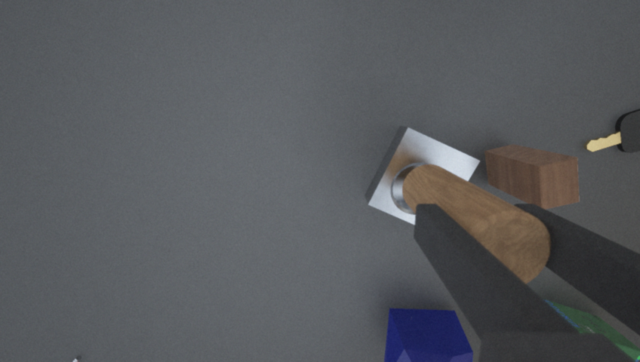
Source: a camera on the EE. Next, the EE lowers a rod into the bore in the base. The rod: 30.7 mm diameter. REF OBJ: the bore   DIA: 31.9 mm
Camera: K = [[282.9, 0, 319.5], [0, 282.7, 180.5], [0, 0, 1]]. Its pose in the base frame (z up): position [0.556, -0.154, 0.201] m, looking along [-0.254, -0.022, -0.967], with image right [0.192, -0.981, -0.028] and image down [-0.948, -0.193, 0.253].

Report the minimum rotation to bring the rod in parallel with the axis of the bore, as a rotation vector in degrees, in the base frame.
[0, 0, 0]
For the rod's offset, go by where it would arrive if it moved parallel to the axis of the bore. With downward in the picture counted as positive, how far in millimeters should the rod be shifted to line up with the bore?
+3.8 mm
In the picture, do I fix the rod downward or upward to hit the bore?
Fix it downward in the picture.
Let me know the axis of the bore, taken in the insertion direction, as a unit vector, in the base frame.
[0.00, 0.00, -1.00]
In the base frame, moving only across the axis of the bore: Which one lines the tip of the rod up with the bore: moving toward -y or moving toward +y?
+y
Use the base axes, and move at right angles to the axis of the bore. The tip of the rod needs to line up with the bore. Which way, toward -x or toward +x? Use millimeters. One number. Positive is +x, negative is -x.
-4.1
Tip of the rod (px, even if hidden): (426, 187)
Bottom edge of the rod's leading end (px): (424, 207)
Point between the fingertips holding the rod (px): (471, 220)
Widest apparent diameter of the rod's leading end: 44 px
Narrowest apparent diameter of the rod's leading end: 40 px
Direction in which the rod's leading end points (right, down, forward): [0.03, -0.25, 0.97]
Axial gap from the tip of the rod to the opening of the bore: 9.1 mm
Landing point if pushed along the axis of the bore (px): (421, 183)
